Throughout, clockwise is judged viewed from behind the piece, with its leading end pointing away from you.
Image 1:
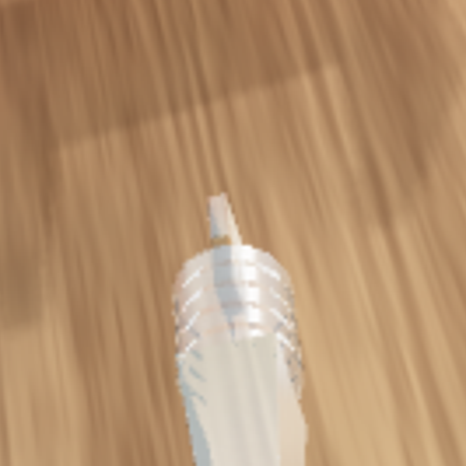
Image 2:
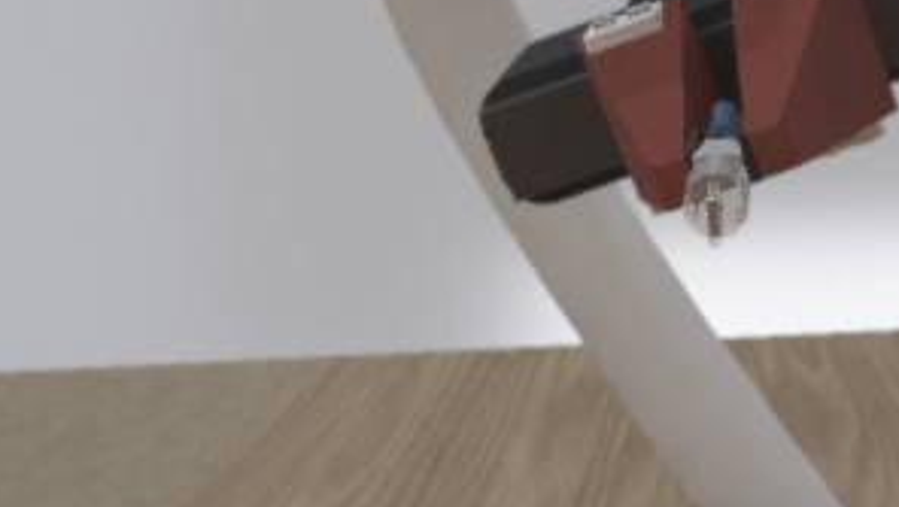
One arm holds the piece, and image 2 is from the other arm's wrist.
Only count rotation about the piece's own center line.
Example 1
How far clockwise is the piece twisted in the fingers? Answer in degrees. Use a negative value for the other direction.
-17
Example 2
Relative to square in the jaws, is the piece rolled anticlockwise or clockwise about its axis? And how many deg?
anticlockwise, 17°
